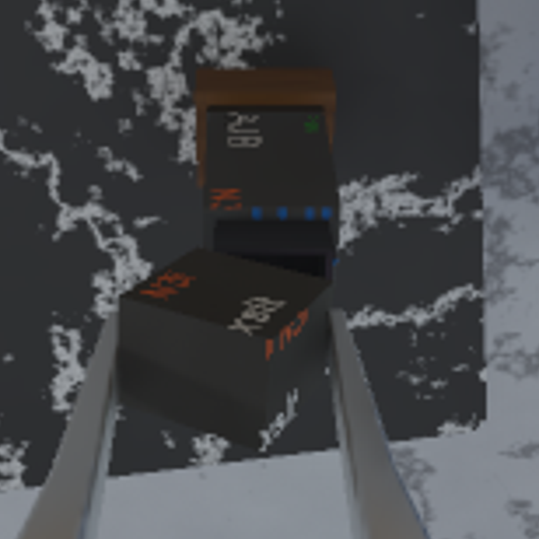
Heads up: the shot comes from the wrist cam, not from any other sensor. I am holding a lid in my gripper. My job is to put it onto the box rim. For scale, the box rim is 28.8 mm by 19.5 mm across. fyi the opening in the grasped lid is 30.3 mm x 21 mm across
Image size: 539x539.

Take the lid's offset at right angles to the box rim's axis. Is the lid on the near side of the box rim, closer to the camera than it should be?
Yes
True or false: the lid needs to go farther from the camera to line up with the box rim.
True
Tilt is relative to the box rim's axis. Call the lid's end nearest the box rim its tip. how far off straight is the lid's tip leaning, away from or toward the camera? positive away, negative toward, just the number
+17.6°
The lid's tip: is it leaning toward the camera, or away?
away
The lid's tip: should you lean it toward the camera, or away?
toward
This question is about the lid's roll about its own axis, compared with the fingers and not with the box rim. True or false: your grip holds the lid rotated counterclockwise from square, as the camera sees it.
False
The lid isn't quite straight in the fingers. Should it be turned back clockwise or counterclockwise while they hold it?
It should be turned back counterclockwise, 3.8 degrees.
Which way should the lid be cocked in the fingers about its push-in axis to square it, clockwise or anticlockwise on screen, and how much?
anticlockwise, 3.8°
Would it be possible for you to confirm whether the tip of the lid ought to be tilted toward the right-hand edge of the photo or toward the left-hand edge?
It ought to be tilted toward the left-hand edge.
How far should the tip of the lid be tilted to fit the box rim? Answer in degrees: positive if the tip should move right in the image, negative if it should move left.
-26.0°
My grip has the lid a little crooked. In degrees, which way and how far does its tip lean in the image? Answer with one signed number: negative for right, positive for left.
-26.0°
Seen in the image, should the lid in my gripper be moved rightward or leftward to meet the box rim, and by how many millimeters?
Rightward, 3.3 mm
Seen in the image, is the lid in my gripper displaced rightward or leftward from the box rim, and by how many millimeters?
Leftward, 3.3 mm
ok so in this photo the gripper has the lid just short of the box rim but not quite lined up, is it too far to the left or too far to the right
too far to the left
